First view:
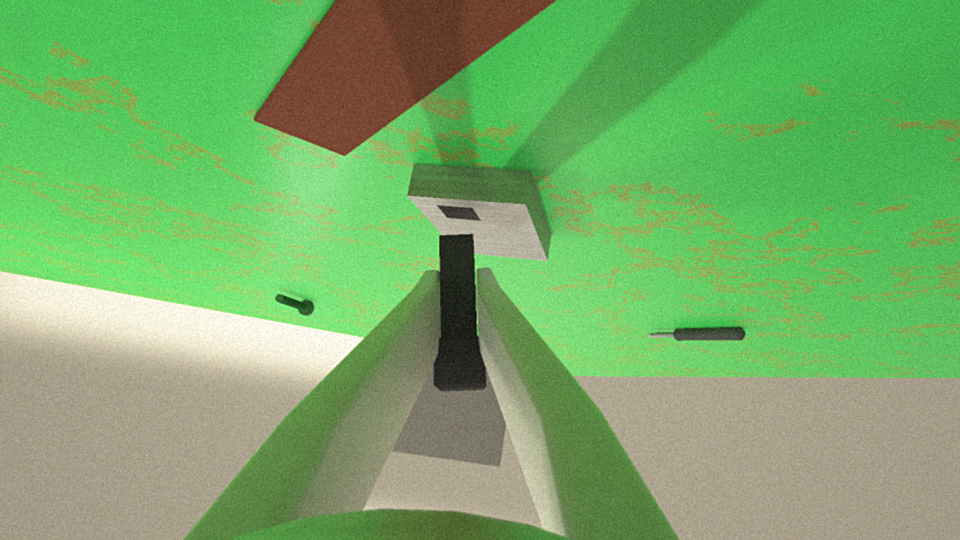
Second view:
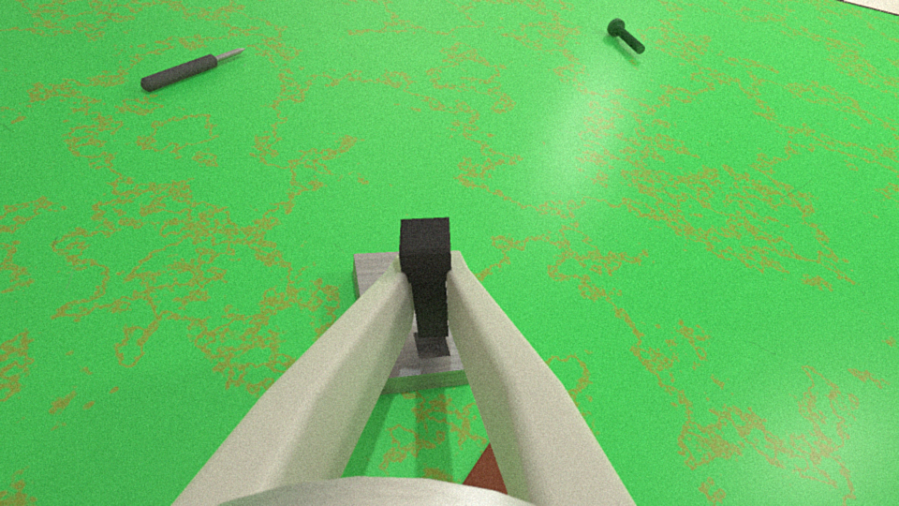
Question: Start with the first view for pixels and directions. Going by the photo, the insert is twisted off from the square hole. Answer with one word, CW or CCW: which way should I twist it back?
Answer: CCW
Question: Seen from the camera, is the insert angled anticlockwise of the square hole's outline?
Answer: No
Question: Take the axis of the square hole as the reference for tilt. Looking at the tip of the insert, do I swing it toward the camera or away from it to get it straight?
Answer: Toward
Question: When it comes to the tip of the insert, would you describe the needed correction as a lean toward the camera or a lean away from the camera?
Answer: Toward
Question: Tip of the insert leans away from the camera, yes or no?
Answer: Yes
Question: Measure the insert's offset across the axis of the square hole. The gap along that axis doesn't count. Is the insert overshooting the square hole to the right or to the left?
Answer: right
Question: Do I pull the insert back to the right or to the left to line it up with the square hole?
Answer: left
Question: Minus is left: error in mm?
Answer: 0.7 mm
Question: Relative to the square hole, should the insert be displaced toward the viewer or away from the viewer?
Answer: Toward the viewer
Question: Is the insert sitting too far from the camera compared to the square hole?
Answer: Yes
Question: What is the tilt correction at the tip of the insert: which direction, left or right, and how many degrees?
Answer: Right, 11°
